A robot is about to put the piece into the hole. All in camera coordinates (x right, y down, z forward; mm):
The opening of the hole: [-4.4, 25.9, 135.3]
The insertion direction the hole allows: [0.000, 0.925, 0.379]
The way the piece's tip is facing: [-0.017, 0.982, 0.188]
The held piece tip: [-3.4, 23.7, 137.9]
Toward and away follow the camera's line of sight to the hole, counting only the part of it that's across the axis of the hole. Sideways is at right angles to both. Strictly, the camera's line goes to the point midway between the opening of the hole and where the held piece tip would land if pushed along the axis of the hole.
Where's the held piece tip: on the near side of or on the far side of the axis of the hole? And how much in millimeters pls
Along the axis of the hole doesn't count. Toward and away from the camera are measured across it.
3.2 mm to the far side
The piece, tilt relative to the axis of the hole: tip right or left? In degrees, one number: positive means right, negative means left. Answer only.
-1
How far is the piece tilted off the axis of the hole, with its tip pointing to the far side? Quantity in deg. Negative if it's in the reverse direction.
-11
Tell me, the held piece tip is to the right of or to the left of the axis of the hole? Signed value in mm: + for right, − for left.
1.0
